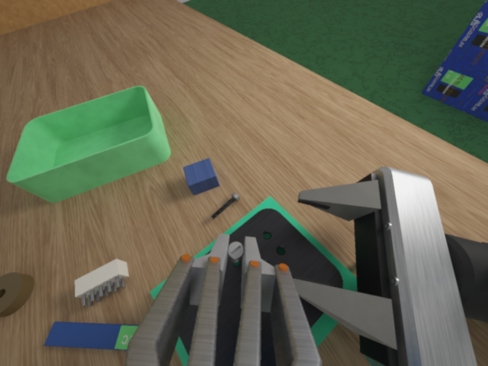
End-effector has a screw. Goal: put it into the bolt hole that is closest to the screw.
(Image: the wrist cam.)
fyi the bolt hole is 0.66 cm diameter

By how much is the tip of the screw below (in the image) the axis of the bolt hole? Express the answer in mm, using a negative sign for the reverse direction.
0.0

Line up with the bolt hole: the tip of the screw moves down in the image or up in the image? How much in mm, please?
0.0 mm

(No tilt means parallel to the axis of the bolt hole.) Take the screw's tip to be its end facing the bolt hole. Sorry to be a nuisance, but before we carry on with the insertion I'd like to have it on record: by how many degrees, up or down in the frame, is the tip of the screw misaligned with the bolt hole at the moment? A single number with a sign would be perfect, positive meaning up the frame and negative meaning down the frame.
+3.2°
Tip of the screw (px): (234, 259)
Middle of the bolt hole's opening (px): (236, 261)
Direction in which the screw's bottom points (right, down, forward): [-0.06, 0.49, 0.87]

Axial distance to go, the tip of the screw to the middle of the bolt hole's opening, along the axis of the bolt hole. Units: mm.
Hard to tell when looking along the axis: about 0 to 15 mm. A look from the side would help.
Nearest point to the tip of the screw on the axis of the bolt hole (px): (234, 259)
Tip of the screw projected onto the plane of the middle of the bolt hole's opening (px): (236, 261)
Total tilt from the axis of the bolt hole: 9.8°
